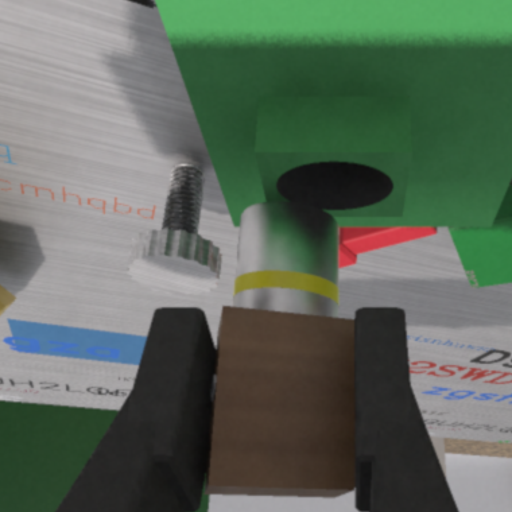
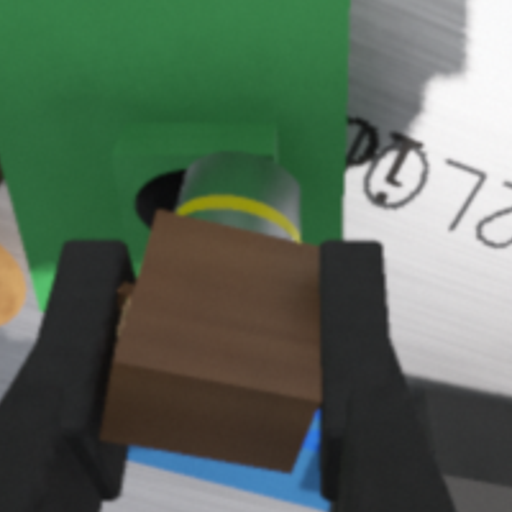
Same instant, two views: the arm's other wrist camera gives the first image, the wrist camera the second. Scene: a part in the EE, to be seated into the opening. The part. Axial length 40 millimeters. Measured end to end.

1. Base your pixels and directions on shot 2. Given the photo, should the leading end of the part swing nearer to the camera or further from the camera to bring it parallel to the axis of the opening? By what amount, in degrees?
0.0°

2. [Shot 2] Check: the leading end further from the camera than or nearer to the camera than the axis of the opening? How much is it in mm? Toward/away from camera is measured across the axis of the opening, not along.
Nearer, 6.5 mm

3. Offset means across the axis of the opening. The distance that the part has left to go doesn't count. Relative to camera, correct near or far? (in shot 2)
Far

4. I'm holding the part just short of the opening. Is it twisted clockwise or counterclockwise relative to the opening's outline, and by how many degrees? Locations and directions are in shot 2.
Clockwise, 15.6 degrees.

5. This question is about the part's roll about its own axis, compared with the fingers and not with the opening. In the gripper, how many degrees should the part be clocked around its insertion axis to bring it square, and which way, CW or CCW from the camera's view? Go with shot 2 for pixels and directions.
15.6° CCW
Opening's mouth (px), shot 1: [334, 187]
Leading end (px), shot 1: [290, 219]
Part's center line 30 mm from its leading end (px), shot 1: [281, 414]
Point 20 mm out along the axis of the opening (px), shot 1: [333, 312]
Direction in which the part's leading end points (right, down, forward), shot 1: [0.00, -0.91, 0.41]
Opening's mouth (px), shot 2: [197, 207]
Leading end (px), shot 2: [244, 185]
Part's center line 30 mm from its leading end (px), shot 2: [220, 342]
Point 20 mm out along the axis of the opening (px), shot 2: [174, 300]
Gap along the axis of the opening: 2.5 mm
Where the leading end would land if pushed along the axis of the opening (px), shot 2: [245, 175]
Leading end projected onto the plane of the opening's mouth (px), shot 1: [291, 206]

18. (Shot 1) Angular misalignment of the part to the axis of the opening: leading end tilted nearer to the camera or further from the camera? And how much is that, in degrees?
0.0°

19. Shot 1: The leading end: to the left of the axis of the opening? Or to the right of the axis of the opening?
Left

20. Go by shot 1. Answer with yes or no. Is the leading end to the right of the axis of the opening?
No
